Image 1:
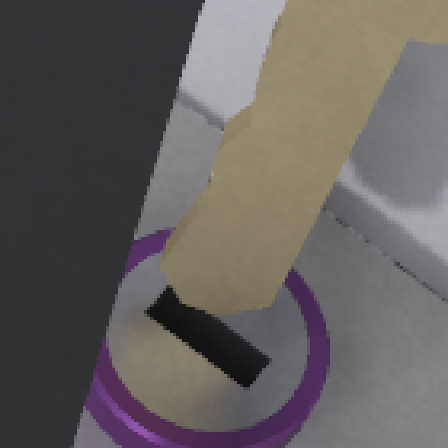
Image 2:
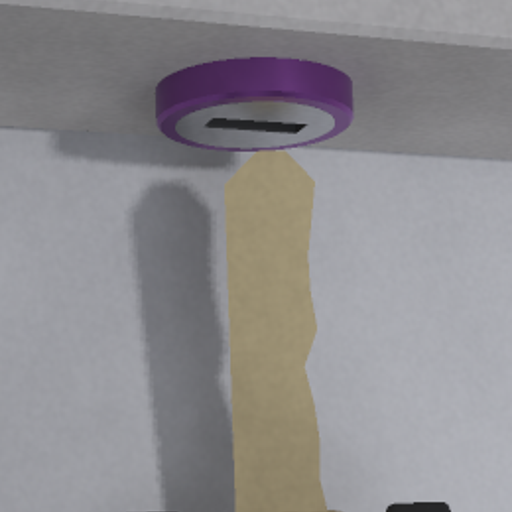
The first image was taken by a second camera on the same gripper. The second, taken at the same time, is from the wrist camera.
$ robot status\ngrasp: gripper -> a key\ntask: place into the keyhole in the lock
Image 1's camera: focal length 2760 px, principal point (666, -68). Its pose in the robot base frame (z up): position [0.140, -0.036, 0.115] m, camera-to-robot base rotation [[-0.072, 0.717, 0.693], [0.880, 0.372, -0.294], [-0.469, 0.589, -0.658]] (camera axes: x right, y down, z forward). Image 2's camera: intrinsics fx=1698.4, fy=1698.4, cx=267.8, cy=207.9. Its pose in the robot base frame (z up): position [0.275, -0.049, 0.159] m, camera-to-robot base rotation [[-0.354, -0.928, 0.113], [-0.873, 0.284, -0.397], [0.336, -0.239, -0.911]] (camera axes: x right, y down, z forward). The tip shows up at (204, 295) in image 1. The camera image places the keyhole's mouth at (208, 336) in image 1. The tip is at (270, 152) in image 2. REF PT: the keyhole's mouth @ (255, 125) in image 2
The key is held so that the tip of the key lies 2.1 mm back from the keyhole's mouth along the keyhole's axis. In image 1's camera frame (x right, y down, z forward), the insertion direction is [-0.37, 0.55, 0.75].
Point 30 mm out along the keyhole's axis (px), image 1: (322, 130)
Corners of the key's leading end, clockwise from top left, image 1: (191, 274), (226, 286), (217, 316), (182, 303)
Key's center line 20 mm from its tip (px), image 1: (288, 122)
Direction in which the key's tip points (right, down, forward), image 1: [-0.39, 0.66, 0.64]
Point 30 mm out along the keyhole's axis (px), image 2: (266, 452)
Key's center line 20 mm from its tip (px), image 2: (278, 368)
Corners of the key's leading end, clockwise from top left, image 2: (256, 151), (284, 150), (284, 153), (256, 154)
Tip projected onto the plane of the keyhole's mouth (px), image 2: (269, 130)
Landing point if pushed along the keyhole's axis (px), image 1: (197, 308)

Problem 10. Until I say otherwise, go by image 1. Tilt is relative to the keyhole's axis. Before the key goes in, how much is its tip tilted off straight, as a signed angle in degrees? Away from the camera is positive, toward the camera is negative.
-9°

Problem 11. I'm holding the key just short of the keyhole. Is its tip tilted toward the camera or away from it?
Toward the camera.

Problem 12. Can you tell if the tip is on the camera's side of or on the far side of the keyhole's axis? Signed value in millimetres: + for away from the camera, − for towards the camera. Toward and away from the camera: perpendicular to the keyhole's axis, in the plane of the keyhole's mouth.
+1.6

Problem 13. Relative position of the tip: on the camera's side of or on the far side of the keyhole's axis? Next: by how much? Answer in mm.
1.6 mm to the far side

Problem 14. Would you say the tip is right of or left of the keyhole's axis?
Left

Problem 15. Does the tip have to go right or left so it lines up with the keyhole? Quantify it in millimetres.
1.6 mm right

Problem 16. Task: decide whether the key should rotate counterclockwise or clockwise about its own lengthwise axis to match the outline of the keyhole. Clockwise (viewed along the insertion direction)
Clockwise

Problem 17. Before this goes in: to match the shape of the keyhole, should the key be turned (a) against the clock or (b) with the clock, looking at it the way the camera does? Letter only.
b
